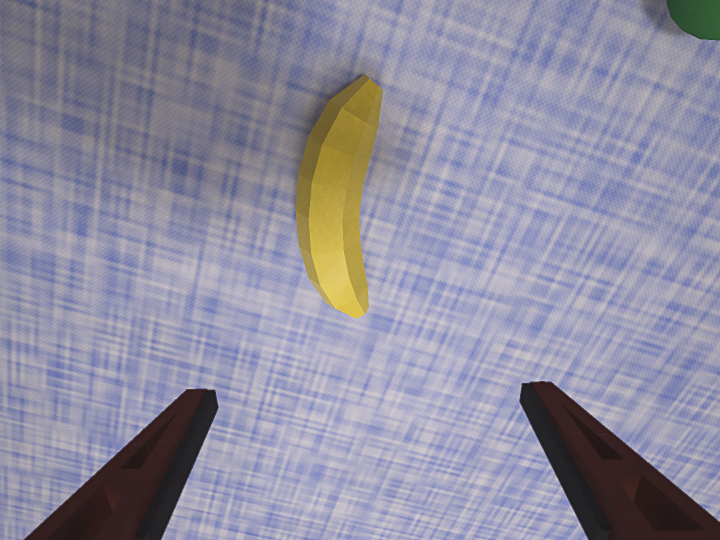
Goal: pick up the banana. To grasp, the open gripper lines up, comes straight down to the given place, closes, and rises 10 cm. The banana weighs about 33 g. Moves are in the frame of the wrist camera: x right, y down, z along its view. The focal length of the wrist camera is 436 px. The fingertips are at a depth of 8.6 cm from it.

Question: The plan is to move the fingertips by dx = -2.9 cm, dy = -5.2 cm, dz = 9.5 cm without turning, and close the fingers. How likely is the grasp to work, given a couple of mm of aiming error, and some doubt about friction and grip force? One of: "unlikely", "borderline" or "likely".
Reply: likely

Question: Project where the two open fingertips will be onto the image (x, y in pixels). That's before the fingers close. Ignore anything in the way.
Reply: (223, 207) and (366, 203)

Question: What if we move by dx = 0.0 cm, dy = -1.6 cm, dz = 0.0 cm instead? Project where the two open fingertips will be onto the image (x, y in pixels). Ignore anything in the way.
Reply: (217, 315) and (519, 308)

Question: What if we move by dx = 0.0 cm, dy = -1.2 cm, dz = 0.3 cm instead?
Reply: (221, 335) and (515, 328)
